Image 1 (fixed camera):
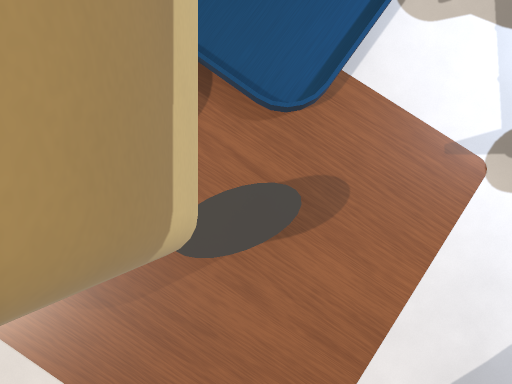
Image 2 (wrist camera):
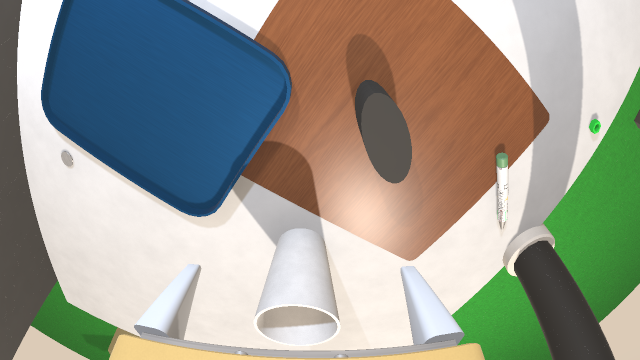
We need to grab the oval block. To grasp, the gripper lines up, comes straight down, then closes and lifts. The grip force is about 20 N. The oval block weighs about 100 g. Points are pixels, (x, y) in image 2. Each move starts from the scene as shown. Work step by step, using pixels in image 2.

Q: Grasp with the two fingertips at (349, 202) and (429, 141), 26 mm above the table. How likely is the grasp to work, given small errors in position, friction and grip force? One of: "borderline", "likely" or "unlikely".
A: Way in: clear.
The fingers overlap it by 19 mm from their tips.
They meet a corner or a slope.
That's too steep for friction to hold.
Answer: unlikely

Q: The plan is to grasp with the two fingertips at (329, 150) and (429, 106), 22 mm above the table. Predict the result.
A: Way in: clear.
The fingers overlap it by 23 mm from their tips.
Width at the pads: 38 mm
Once gripped, the pads press on it head-on.
Weight: about 100 g
Center of mass: (382, 130), 3 mm horizontally from the middle of where it's gripped
The pads can hold that.
Answer: It's held firmly, and lifts cleanly.
